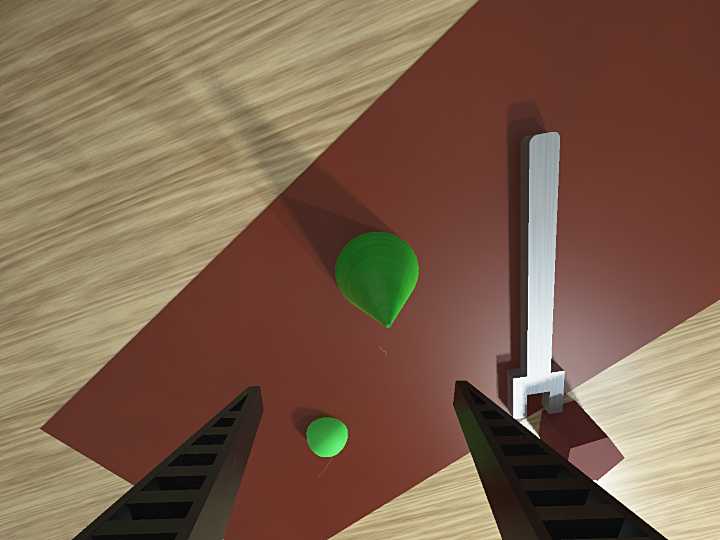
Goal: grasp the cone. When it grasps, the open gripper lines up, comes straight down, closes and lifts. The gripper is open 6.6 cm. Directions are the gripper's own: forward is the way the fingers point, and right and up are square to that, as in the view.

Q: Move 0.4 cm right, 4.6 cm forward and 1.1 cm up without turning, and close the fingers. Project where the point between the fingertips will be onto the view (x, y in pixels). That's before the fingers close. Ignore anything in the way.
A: (364, 307)

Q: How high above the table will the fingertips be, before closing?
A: 4.4 cm

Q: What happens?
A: It's held firmly, and lifts cleanly.

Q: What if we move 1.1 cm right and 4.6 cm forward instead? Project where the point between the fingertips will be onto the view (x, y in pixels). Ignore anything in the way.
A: (380, 326)

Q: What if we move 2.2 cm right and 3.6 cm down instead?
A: (418, 468)

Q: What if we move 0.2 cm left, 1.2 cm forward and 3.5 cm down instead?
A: (355, 441)

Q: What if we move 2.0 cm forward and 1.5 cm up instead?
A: (357, 327)
